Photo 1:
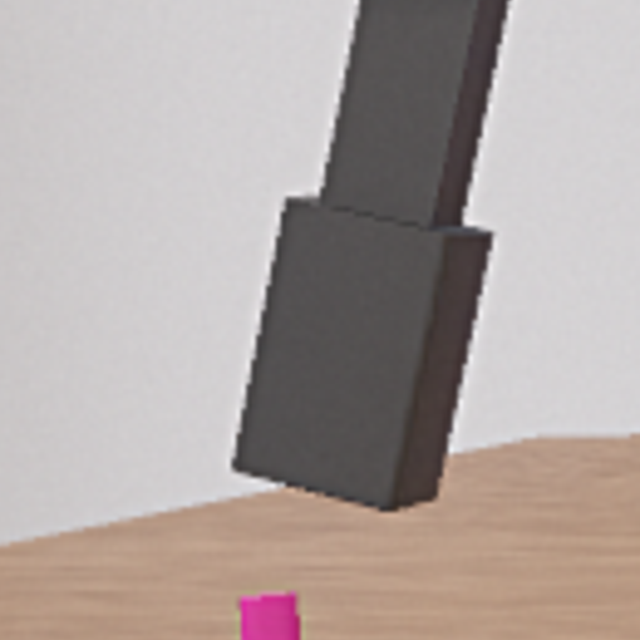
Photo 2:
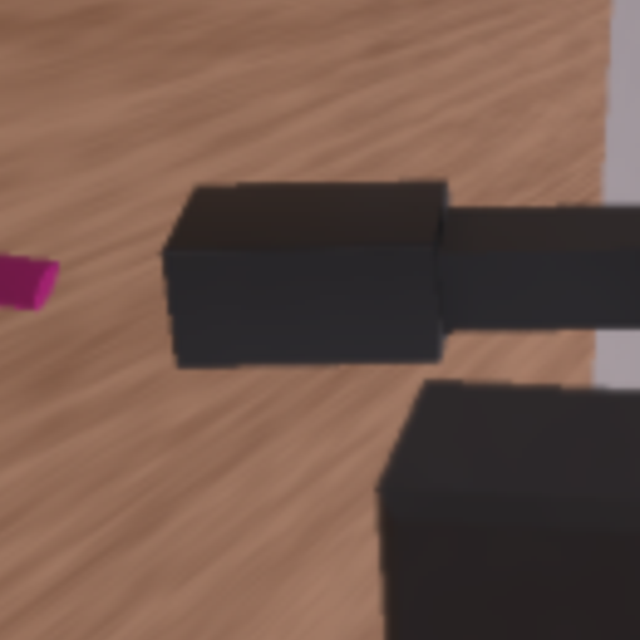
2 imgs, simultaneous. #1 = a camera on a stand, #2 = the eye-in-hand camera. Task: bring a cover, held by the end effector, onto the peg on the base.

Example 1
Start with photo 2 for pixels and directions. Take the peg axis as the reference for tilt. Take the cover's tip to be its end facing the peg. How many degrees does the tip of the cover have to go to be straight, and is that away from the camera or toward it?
13°, away from the camera
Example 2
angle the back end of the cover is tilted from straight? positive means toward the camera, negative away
-13°
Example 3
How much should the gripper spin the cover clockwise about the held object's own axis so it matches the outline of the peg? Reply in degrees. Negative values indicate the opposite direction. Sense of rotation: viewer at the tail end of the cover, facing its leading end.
-32
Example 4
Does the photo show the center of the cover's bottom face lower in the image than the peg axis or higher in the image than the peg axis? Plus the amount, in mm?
2.5 mm higher
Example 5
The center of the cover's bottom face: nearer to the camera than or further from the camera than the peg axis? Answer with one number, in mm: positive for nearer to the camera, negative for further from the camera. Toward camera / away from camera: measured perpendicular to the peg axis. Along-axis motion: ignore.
-6.7
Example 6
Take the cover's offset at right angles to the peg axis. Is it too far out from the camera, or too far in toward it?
Too far out from the camera, 6.7 mm.
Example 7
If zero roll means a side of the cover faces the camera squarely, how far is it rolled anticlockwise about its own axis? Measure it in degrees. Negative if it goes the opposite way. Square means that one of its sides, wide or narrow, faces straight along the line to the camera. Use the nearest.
26
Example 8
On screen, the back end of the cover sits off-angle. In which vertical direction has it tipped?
Up
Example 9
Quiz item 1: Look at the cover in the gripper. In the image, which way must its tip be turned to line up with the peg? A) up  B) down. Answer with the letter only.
A
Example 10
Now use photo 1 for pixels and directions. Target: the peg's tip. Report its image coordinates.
(268, 594)
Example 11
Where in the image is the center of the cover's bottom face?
(334, 486)
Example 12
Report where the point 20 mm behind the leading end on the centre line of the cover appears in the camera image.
(383, 249)
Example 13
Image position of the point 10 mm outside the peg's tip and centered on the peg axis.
(260, 477)
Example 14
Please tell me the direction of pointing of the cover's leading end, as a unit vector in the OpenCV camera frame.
[-0.18, 0.94, 0.28]
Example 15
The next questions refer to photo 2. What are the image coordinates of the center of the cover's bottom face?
(185, 274)
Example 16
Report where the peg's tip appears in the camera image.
(46, 285)
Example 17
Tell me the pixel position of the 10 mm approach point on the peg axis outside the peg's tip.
(153, 299)
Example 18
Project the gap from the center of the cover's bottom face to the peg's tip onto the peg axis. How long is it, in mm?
9.2 mm
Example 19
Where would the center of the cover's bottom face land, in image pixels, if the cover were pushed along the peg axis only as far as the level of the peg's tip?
(90, 263)
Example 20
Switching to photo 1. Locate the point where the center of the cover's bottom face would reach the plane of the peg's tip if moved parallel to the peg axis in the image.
(340, 594)
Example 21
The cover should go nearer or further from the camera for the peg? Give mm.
Further, 3.6 mm.
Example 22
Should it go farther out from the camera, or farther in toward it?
Farther out from the camera, 3.6 mm.
